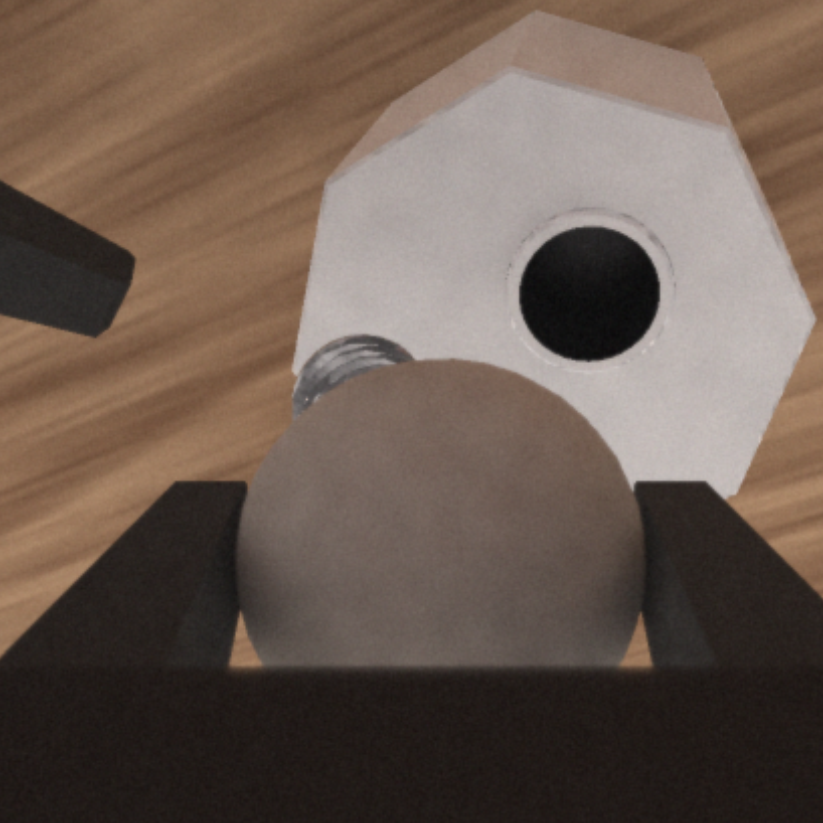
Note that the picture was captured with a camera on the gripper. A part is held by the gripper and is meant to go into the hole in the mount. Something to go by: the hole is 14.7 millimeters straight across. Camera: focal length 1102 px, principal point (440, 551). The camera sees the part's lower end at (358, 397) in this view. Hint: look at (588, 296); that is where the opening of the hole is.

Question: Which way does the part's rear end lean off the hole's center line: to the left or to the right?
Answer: right

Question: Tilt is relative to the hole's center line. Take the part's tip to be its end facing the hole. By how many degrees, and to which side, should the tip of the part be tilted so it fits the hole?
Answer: 21° to the right

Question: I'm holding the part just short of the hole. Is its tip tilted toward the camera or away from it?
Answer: Away from the camera.

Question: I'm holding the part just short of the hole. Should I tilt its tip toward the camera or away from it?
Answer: Toward the camera.

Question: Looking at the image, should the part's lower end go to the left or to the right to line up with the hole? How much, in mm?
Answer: right, 19.8 mm

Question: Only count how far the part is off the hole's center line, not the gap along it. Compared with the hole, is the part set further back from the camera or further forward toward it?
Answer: Further back

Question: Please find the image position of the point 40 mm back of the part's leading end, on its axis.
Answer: (471, 624)

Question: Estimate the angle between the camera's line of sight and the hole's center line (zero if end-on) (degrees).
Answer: 20 degrees

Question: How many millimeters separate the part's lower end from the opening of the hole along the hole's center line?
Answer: 14.3 mm

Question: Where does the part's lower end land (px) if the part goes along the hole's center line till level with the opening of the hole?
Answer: (384, 342)
